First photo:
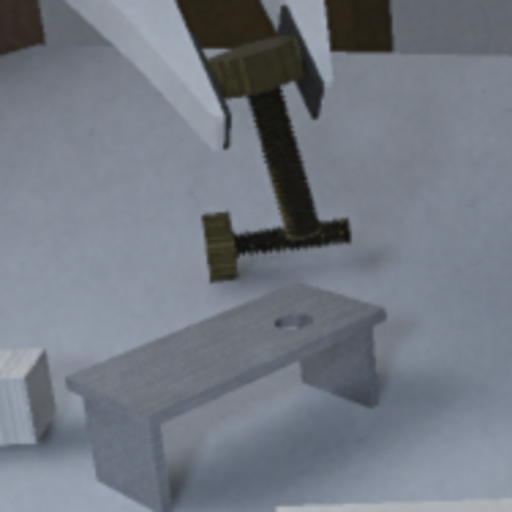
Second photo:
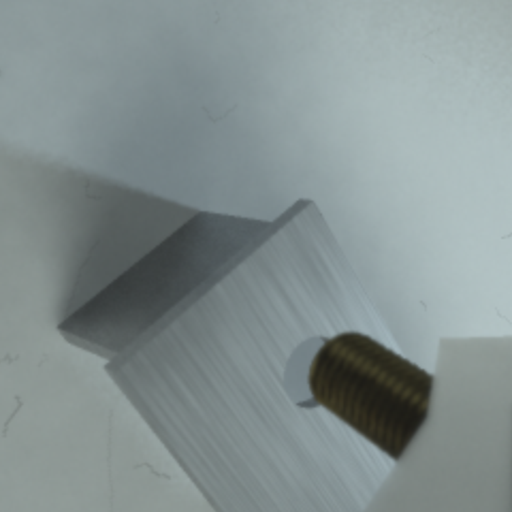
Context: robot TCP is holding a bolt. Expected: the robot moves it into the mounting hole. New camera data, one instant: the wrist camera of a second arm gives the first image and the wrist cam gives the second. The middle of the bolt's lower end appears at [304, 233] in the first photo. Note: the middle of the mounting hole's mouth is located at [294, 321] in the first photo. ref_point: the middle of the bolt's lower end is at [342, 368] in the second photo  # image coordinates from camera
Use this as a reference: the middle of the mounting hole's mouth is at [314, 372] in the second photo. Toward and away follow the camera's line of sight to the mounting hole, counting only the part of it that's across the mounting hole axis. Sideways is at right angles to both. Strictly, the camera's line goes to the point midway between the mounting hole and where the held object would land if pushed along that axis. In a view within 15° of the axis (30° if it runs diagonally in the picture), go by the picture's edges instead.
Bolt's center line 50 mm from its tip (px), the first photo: [252, 51]
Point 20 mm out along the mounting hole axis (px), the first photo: [286, 250]
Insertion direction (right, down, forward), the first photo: [0.09, 0.94, 0.34]
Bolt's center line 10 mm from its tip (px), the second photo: [388, 400]
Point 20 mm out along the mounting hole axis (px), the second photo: [404, 402]
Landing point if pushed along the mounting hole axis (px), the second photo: [252, 339]
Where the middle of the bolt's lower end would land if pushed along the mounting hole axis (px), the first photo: [311, 304]

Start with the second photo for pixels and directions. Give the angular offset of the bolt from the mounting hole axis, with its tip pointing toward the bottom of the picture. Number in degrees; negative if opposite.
-10.3

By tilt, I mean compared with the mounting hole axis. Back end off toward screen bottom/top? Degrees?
Toward screen bottom, 10.3°

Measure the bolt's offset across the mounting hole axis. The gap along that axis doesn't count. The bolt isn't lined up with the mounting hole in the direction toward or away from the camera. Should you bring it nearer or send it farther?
Farther

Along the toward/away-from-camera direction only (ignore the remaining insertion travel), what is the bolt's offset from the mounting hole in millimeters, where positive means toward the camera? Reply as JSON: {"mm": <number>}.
{"mm": 11.7}

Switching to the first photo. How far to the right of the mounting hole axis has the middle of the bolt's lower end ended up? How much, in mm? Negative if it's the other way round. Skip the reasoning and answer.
5.1

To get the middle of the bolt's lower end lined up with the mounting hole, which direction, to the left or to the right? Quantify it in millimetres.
Left, 5.1 mm
